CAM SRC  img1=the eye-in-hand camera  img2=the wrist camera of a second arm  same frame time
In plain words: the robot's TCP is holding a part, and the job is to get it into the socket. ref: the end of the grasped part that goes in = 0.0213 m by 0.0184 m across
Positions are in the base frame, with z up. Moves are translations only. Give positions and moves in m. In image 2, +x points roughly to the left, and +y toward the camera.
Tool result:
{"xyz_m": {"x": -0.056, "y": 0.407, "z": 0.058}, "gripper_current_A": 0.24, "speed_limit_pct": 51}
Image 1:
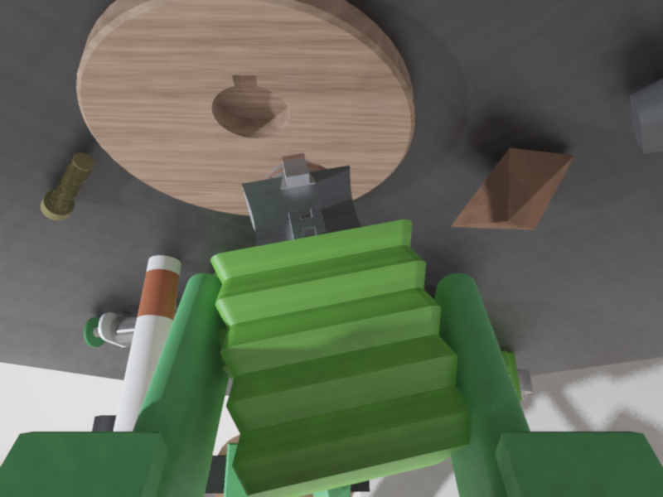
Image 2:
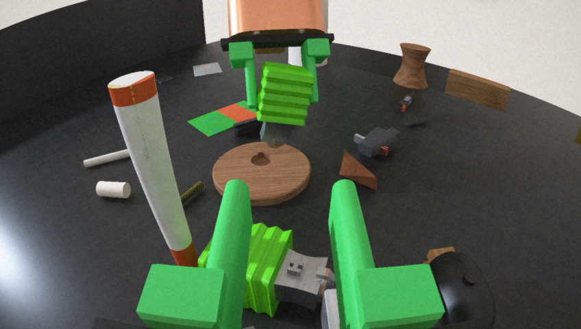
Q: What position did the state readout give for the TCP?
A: {"x": -0.056, "y": 0.407, "z": 0.058}
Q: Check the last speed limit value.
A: 51%
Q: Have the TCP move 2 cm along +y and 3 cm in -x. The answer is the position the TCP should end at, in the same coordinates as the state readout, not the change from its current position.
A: {"x": -0.086, "y": 0.427, "z": 0.058}
